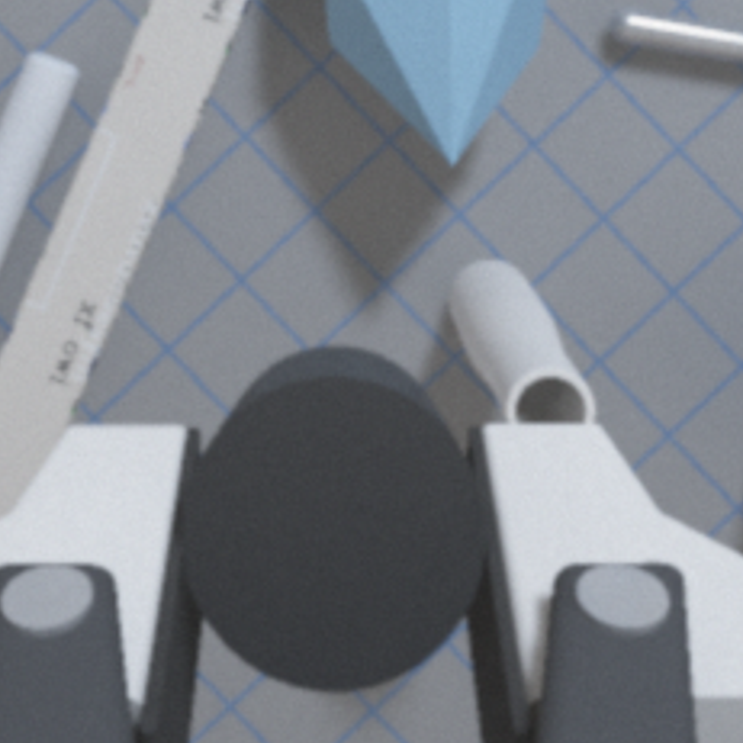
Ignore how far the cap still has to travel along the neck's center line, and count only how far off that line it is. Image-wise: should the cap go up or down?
Down
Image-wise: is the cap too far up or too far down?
Too far up
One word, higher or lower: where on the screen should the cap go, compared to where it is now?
lower
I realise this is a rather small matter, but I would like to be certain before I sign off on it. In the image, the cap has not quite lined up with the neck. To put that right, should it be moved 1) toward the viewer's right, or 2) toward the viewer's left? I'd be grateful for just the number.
1
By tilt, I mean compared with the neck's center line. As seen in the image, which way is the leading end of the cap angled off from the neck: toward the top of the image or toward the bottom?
bottom
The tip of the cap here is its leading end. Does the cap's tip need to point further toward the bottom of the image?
No
